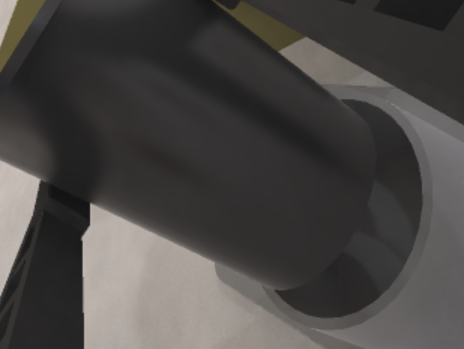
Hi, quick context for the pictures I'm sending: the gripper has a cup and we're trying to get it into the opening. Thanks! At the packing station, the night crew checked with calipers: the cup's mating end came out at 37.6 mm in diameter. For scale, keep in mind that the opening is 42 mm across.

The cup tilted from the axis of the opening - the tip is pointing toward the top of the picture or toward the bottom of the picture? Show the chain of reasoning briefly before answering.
Tip at (302, 192)
50 mm back along its center line: (87, 58)
If it were straight, that would be at (83, 92)
The difference has a component of 33.6 px toward the top of the picture
At about 5.58 px/mm, that's 33.6 / 5.58 = 6.0 mm
Its back end leans asin(6.0 / 50) = 7° that way, so its tip points toward the bottom of the picture
=> down

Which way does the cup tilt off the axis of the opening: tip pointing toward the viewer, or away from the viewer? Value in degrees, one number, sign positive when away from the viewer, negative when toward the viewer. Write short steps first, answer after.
If it were straight, the cup would be seen about 49° from end-on
It's seen about 60° from end-on
Its back end leans 60 - 49 = 11° away from the viewer, so its tip points toward the viewer
=> -11

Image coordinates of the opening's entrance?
(325, 199)

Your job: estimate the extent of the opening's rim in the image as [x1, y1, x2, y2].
[253, 99, 421, 318]

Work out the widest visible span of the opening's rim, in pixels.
220

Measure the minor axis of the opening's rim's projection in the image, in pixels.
166

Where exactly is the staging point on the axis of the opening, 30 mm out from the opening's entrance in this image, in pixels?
(203, 143)

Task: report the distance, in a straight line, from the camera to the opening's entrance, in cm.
12.7 cm

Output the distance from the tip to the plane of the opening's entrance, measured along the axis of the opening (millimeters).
5.1

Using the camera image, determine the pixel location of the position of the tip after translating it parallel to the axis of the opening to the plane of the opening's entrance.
(322, 201)
